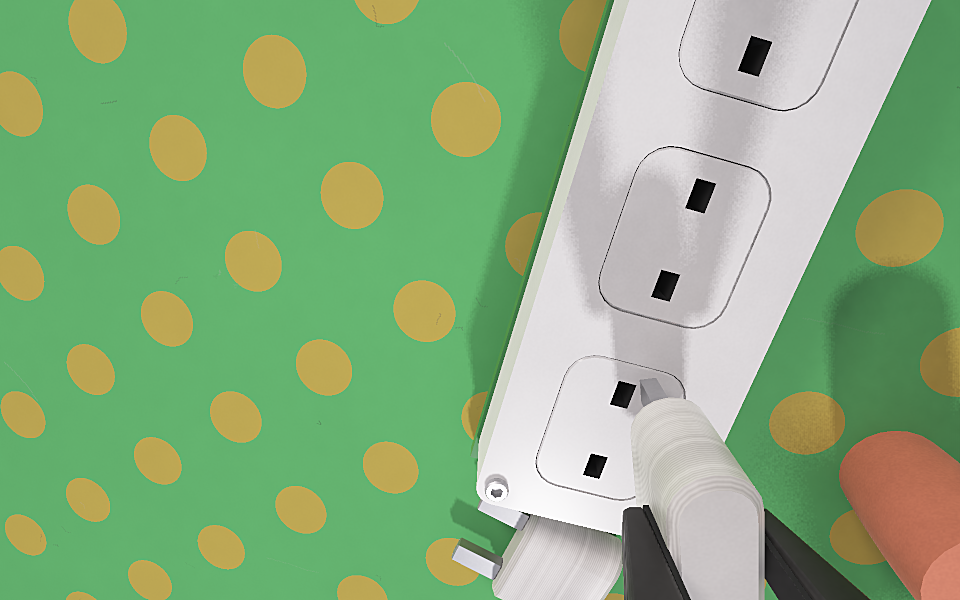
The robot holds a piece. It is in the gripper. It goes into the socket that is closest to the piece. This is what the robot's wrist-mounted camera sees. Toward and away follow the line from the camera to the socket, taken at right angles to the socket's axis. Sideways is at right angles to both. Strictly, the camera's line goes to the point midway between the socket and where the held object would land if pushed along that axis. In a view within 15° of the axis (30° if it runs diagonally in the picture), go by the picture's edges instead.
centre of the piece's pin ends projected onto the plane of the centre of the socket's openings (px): [648, 422]
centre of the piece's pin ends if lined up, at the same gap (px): [610, 436]
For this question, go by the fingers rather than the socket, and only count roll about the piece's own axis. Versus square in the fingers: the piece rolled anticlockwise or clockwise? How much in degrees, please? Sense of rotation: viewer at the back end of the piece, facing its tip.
8° anticlockwise
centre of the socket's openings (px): [608, 431]
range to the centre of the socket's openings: 15.6 cm
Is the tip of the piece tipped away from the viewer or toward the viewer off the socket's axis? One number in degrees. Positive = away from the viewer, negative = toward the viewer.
0
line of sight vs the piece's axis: 34°
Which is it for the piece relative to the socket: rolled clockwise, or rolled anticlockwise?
anticlockwise
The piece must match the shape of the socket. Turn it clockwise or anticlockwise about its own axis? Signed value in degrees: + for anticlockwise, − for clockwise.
-24
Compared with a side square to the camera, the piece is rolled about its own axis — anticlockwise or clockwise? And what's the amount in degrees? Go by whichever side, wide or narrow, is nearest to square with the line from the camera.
19° clockwise
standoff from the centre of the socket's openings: 3 mm
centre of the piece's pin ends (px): [650, 427]
